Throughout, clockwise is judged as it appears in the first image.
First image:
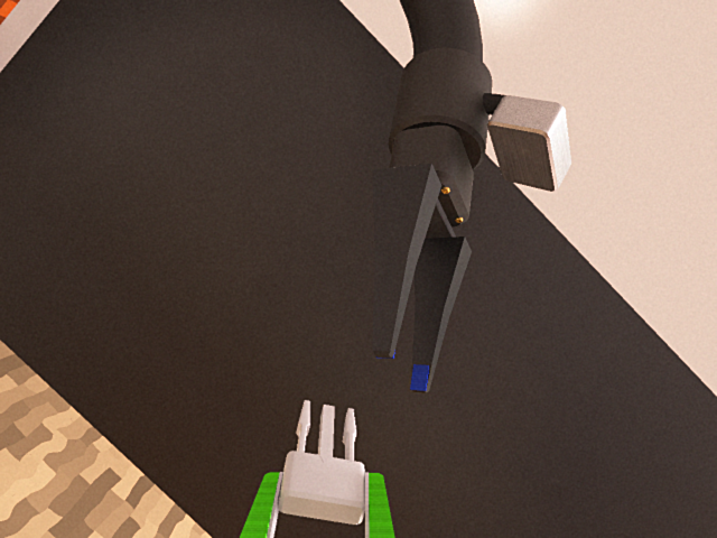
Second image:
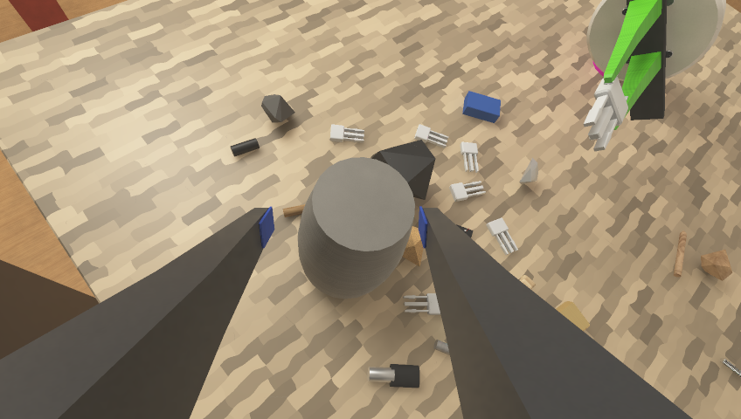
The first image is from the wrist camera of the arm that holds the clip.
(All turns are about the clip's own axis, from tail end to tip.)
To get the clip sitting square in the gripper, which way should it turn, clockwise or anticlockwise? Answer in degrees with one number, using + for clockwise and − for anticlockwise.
-13
